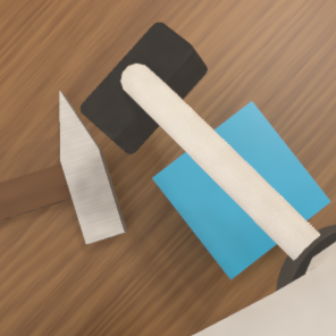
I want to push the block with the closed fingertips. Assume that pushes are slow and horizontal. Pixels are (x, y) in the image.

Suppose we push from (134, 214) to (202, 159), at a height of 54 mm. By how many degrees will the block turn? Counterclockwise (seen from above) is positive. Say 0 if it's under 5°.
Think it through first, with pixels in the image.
In the image, it goes mostly right.
The center of mass is at (238, 191).
The push's line passes above the center of mass.
Pushing right, above the center of mass, turns it clockwise.
Answer: -26
